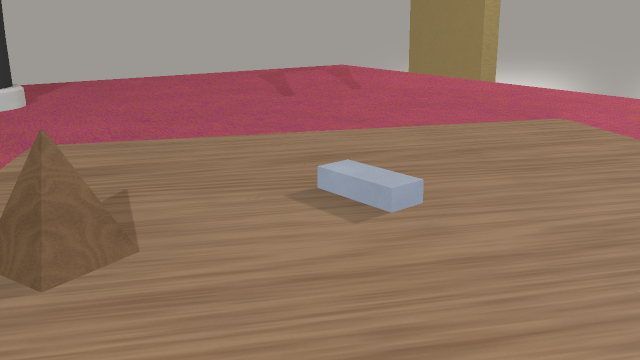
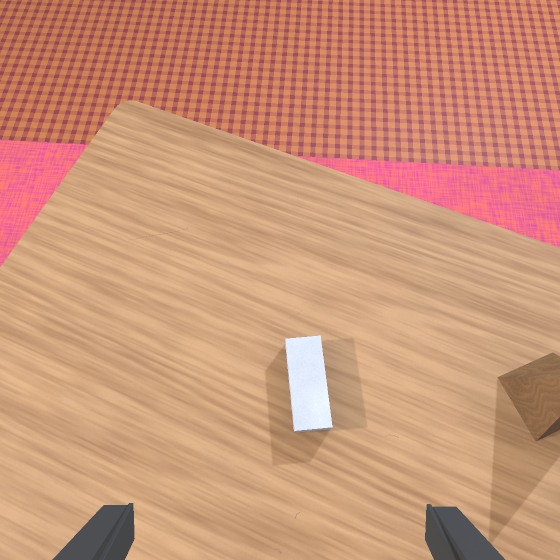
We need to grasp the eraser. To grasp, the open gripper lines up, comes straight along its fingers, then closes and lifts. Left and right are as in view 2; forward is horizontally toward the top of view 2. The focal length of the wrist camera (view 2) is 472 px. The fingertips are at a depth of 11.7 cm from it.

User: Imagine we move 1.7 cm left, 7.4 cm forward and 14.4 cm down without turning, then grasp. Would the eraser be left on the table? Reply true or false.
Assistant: true

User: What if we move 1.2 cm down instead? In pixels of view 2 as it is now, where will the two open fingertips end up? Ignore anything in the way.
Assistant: (147, 516) and (412, 518)

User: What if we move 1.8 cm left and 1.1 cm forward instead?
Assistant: (68, 470) and (348, 471)

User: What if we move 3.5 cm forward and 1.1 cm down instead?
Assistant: (157, 386) and (400, 387)

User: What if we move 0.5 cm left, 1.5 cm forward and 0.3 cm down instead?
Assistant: (125, 457) and (395, 459)

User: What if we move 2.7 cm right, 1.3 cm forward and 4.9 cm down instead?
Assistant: (254, 467) and (457, 468)

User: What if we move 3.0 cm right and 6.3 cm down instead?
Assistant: (263, 506) and (458, 507)

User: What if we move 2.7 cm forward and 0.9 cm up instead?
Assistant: (137, 403) and (421, 404)

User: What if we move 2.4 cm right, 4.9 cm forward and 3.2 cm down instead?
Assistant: (245, 357) and (451, 357)
